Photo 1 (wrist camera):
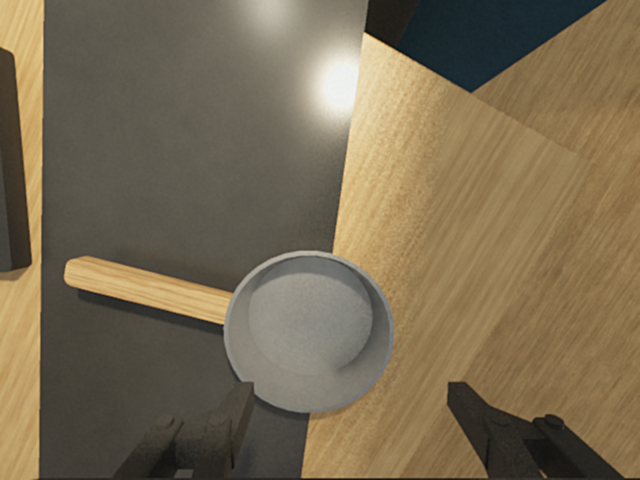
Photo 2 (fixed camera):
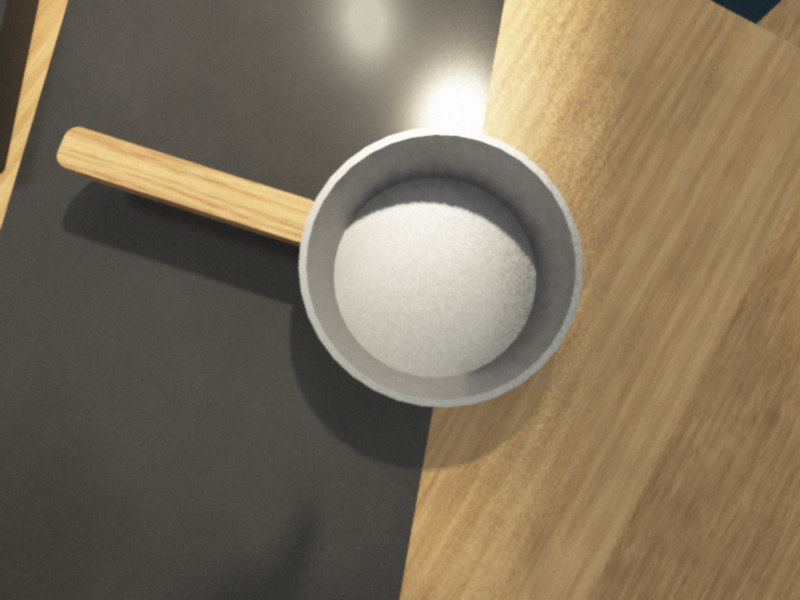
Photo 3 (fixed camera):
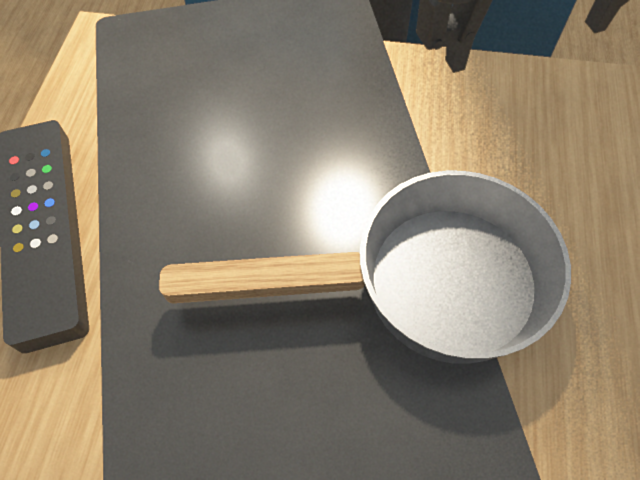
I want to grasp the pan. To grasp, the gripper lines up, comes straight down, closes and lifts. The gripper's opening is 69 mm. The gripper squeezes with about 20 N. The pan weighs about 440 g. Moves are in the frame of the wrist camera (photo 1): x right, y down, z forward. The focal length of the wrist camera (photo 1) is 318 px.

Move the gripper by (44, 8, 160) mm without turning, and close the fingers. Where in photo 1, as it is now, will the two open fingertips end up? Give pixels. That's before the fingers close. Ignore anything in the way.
(343, 313) and (424, 313)

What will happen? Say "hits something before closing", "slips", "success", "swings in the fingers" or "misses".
swings in the fingers
